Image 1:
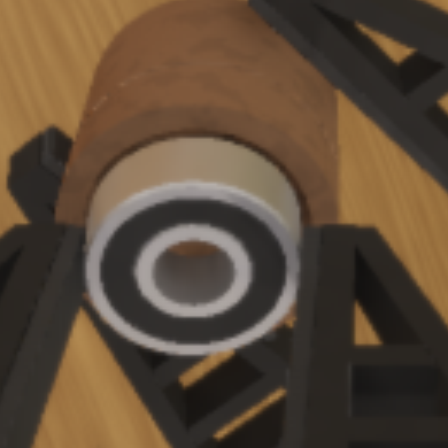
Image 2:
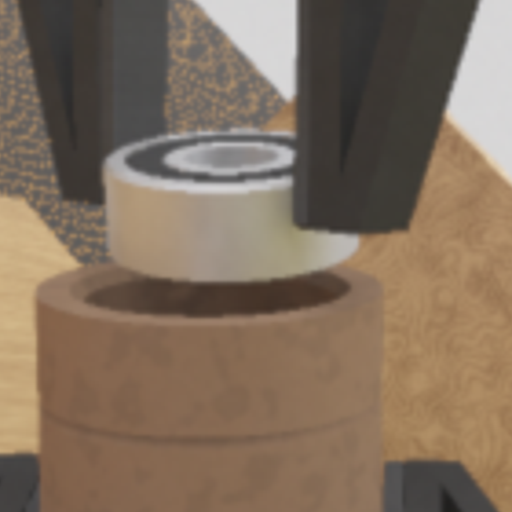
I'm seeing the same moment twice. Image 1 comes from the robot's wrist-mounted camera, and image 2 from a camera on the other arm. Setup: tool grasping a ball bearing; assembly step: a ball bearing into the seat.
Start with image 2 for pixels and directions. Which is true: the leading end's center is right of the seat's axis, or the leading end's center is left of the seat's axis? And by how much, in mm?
2 mm right
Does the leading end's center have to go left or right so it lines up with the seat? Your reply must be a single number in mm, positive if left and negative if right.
2
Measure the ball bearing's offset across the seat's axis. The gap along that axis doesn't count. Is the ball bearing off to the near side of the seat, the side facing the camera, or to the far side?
far
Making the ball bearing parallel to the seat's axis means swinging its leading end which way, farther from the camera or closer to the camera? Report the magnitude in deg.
6 degrees closer
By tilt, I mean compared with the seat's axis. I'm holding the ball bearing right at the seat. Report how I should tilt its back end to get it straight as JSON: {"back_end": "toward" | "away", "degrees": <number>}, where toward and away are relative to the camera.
{"back_end": "away", "degrees": 6}
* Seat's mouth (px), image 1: [197, 230]
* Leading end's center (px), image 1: [195, 225]
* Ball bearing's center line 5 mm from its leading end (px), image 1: [194, 261]
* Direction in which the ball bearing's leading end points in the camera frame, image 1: [-0.08, -0.50, 0.86]
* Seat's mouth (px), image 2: [211, 286]
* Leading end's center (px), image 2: [234, 244]
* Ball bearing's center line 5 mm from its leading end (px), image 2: [232, 177]
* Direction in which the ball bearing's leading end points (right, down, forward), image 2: [0.00, 0.96, 0.29]
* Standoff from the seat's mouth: 3 mm
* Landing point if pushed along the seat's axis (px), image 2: [234, 282]
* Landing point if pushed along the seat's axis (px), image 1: [197, 208]
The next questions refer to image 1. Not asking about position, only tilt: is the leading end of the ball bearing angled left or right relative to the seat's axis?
Left
